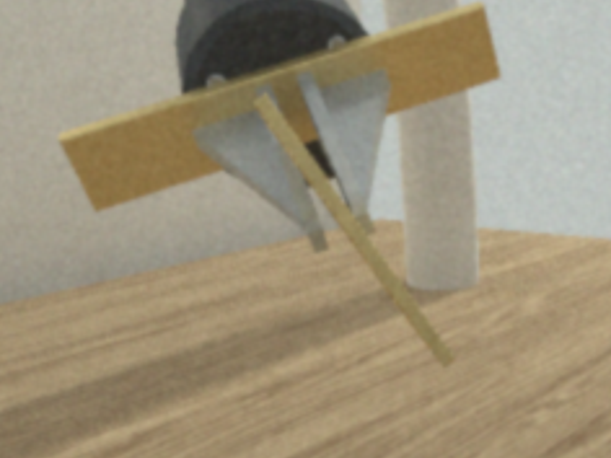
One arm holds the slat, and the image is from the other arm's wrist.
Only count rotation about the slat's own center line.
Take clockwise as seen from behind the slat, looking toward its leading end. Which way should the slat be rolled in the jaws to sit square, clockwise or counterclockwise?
counterclockwise
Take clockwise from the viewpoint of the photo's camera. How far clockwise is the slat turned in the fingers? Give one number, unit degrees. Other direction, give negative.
-16
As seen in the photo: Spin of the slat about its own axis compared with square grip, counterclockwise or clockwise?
counterclockwise
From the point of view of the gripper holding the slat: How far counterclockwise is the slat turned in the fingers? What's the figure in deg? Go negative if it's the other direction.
-16
